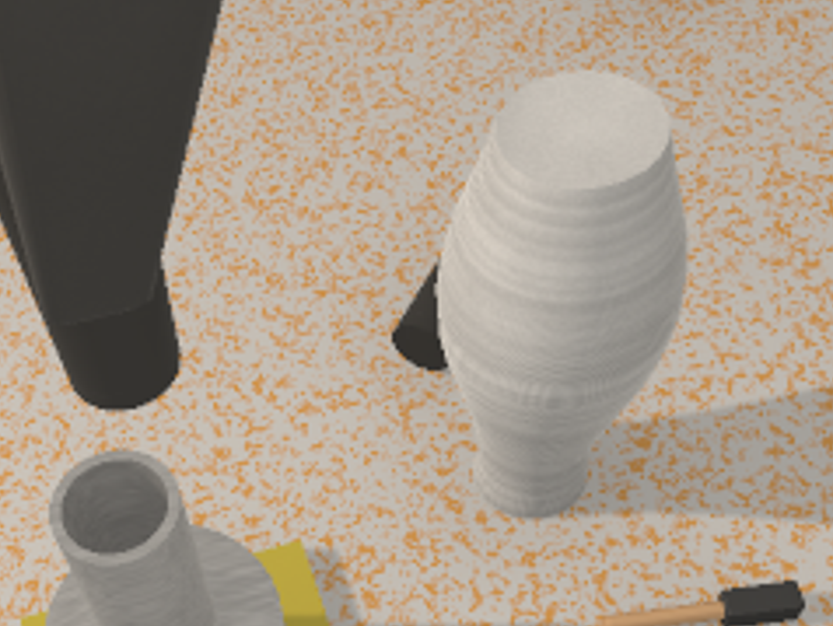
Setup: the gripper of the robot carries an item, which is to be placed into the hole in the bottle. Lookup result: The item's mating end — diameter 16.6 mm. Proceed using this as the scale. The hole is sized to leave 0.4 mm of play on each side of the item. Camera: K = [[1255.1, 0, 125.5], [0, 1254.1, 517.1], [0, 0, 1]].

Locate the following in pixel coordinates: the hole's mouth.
(114, 505)
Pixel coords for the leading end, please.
(124, 364)
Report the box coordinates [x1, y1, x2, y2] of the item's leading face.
[68, 319, 180, 410]
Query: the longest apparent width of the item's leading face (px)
114
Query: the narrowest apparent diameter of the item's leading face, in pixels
89
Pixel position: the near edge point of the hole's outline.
(129, 550)
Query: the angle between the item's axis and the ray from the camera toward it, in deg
39
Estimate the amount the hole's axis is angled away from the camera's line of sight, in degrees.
33
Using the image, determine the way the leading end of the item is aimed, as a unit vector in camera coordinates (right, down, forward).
[0.19, 0.51, 0.84]
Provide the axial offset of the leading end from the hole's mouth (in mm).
32.2
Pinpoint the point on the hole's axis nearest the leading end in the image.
(67, 384)
